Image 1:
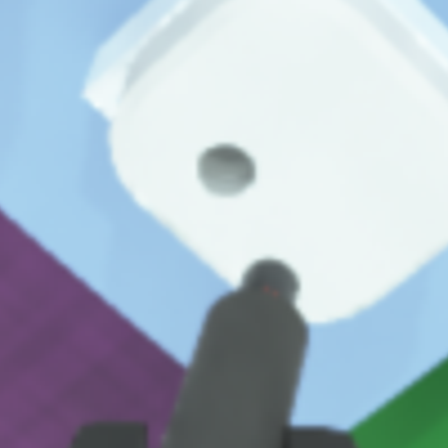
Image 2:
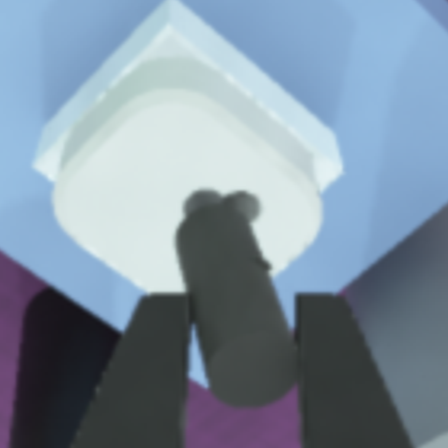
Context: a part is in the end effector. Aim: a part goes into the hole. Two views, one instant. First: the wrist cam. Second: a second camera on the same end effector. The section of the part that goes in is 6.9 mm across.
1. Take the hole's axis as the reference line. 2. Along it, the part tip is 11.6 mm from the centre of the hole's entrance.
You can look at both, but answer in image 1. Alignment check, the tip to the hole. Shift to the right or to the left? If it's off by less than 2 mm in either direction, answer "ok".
Left
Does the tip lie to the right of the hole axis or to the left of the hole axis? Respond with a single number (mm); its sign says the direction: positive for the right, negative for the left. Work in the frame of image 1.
+6.4
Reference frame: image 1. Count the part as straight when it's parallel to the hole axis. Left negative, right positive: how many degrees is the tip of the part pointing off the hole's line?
8°
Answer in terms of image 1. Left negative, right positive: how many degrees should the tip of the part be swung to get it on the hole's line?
-8°
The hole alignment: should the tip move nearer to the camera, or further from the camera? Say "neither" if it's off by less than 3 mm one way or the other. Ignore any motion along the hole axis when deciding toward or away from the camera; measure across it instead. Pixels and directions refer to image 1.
Nearer
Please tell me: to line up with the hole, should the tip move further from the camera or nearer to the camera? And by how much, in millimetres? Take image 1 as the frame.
7.8 mm nearer
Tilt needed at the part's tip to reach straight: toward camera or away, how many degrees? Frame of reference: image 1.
Away, 4°
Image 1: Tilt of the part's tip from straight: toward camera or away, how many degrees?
Toward, 4°
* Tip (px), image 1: (271, 281)
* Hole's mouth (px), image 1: (225, 172)
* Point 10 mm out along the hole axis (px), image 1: (221, 212)
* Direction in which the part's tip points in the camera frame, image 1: [0.11, -0.42, 0.90]
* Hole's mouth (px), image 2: (240, 209)
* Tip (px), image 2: (204, 206)
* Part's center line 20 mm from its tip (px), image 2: (224, 274)
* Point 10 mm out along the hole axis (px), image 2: (242, 242)
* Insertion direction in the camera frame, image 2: [-0.05, -0.59, 0.81]
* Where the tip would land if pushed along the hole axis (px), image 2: (203, 169)
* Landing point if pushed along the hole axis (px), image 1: (273, 231)
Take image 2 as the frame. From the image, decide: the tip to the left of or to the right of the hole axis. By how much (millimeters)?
5.9 mm left
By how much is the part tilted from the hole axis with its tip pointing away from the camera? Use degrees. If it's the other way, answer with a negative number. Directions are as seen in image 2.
+3
